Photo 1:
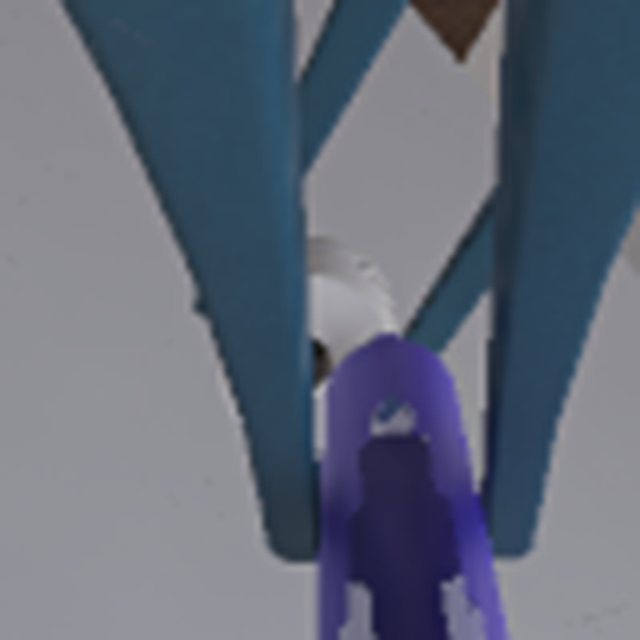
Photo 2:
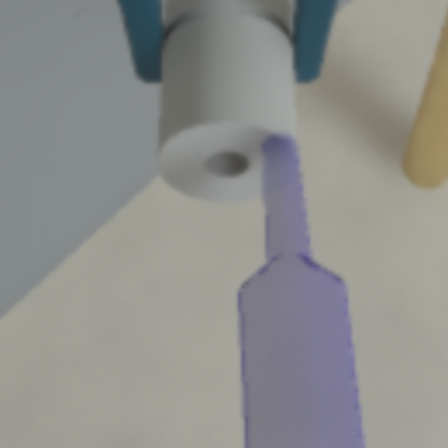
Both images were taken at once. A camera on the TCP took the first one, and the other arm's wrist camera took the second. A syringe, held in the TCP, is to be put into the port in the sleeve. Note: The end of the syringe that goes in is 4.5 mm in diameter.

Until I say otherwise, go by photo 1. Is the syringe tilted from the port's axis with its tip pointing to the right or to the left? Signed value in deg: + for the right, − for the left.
-1.5

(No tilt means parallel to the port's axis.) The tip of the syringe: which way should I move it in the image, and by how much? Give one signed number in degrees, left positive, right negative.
-1.5°

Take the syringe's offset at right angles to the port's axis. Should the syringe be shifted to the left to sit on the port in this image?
Yes

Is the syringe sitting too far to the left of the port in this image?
No

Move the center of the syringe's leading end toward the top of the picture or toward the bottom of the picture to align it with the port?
down

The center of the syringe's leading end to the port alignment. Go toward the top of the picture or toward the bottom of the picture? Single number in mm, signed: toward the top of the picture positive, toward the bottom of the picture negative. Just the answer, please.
-1

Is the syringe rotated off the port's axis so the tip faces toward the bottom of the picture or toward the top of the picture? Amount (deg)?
up, 2.1 deg

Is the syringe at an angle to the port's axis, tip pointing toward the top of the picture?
yes
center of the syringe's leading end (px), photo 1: (386, 352)
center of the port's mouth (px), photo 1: (303, 363)
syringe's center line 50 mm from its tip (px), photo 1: (402, 537)
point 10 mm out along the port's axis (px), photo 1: (298, 388)
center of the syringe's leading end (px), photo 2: (279, 143)
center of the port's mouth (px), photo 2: (227, 164)
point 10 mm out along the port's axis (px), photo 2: (227, 245)
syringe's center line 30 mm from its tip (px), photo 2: (302, 424)
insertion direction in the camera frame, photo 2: [0.00, -0.78, 0.63]
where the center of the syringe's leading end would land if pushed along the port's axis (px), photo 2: (279, 140)
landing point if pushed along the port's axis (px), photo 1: (386, 351)
